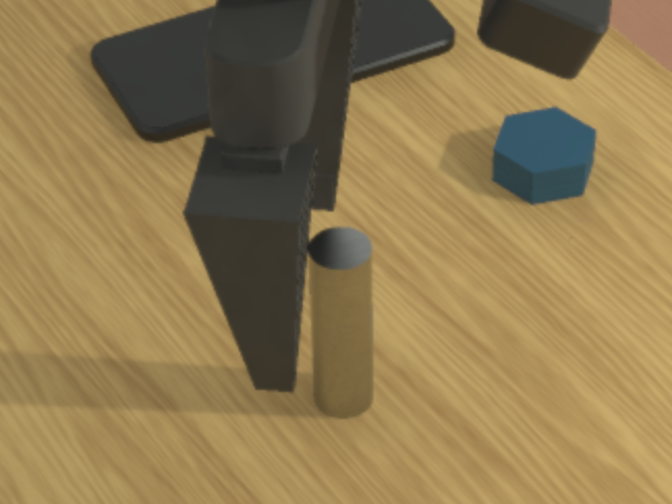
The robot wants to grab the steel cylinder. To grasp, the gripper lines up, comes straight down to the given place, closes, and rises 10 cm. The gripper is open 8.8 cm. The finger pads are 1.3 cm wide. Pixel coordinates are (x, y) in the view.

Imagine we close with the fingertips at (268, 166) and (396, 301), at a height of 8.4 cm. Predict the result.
The fingers miss it, and close on air.
